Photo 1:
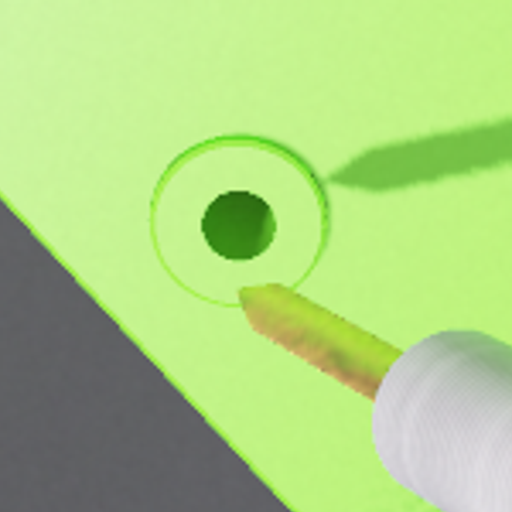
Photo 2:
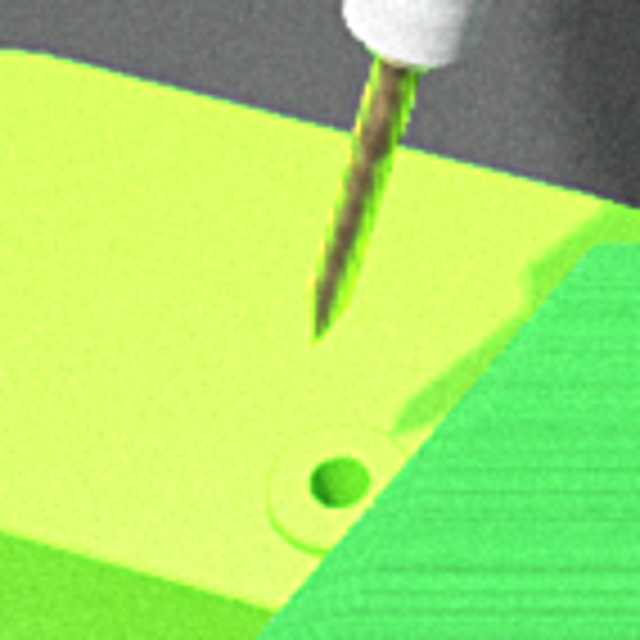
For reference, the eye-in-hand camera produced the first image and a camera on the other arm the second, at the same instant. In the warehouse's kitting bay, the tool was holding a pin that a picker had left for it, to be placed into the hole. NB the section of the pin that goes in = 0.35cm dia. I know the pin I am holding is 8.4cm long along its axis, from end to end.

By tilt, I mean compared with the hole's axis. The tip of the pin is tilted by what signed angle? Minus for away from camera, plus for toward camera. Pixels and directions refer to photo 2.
+10°

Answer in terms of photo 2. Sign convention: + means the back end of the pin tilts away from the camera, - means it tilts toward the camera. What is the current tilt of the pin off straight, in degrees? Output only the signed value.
+10

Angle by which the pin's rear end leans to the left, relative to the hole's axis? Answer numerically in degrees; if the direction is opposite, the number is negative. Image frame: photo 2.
-19

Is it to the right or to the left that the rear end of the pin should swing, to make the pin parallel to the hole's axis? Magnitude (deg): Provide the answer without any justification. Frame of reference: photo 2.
19 degrees left

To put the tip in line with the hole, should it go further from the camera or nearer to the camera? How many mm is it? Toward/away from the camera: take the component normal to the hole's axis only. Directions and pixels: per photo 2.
1 mm nearer
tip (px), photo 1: (240, 291)
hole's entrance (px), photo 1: (238, 225)
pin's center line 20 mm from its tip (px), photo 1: (367, 364)
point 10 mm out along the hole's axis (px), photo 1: (240, 263)
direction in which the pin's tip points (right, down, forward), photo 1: [-0.55, -0.25, 0.80]
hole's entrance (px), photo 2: (339, 482)
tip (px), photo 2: (314, 344)
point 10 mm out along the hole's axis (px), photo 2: (328, 414)
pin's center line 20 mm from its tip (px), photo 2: (373, 147)
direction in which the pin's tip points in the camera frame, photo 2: [-0.32, 0.77, 0.56]
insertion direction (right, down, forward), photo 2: [-0.03, 0.64, 0.77]
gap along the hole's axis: 19 mm
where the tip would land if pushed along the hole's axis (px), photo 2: (335, 477)
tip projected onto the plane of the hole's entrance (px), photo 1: (238, 217)

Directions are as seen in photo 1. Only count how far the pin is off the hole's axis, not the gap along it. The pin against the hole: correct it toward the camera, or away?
away

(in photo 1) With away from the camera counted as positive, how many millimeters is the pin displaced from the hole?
-1 mm
